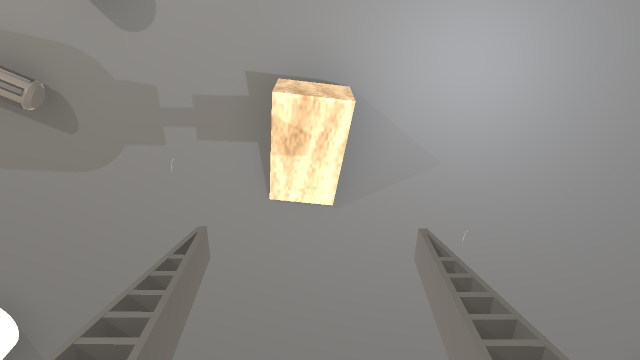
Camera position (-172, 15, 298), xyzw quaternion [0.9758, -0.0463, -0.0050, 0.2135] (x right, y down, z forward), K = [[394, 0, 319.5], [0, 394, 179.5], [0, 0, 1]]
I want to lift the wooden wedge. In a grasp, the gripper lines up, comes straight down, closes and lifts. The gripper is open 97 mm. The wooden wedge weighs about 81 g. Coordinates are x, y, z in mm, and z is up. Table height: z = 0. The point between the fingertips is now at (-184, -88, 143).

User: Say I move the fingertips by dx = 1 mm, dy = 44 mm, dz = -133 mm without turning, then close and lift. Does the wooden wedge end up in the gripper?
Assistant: Yes.

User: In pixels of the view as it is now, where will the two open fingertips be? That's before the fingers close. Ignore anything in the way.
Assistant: (242, 88) and (376, 90)
